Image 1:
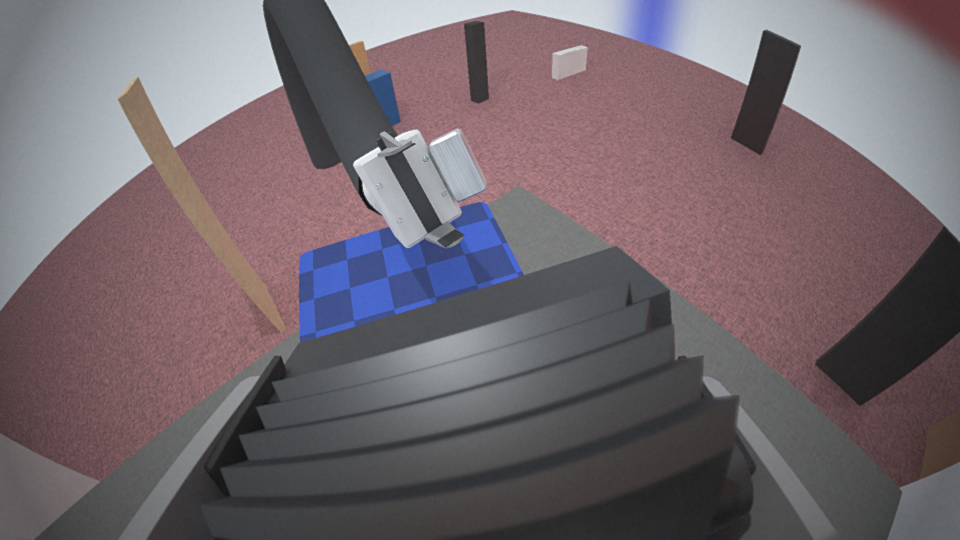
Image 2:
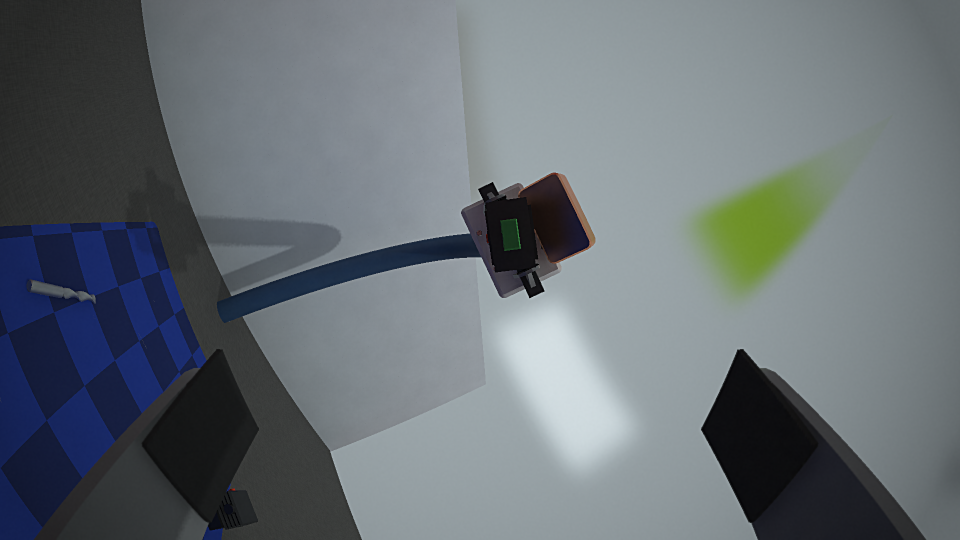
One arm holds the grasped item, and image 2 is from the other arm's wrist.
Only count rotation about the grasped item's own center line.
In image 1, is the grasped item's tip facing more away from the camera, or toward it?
away
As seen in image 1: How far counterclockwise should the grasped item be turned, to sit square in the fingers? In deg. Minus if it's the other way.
-17.5
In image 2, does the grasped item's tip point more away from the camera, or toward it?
toward
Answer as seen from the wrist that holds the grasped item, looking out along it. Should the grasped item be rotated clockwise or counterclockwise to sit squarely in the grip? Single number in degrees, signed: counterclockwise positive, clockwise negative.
-17.5
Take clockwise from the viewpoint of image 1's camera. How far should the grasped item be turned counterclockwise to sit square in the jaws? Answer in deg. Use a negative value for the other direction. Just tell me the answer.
-17.5
